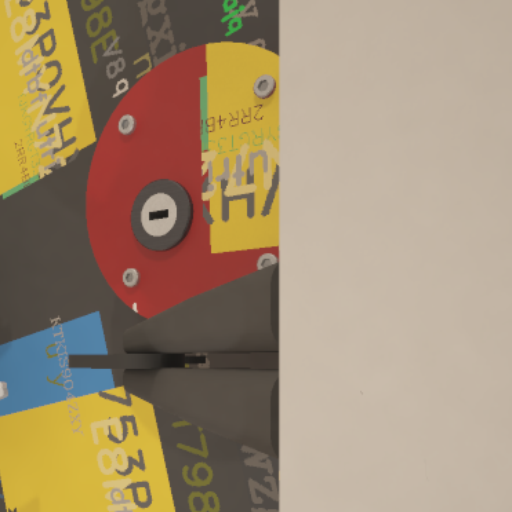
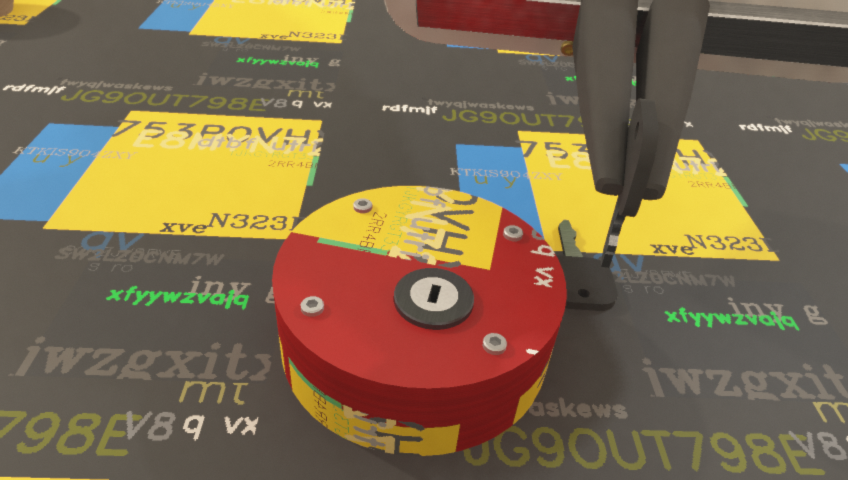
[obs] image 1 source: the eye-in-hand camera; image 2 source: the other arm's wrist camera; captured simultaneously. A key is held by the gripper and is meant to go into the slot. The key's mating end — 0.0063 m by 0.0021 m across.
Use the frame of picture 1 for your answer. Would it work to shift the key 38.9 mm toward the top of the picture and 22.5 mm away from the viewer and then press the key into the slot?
Yes. It's already straight, so go ahead.
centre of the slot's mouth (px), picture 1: x=158, y=214
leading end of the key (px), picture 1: x=200, y=359
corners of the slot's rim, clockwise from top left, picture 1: x=149, y=212, x=168, y=208, x=168, y=217, x=149, y=220
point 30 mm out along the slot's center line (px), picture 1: x=94, y=198
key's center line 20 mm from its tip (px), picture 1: x=158, y=360
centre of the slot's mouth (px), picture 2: x=434, y=293
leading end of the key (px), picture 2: x=605, y=264
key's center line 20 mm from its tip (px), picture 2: x=622, y=203
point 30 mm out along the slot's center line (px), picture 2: x=444, y=198
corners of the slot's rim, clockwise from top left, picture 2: x=432, y=284, x=441, y=286, x=436, y=303, x=426, y=301
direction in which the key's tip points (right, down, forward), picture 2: [-0.02, 0.76, 0.65]
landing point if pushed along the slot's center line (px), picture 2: x=599, y=282
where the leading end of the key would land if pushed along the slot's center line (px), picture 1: x=212, y=358
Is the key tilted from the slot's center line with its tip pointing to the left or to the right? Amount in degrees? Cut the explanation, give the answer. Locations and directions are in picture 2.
2° right
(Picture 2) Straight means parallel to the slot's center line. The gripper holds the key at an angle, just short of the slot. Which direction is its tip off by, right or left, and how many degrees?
Right, 2 degrees
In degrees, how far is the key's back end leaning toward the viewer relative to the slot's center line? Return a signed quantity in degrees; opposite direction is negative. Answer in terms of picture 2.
+1
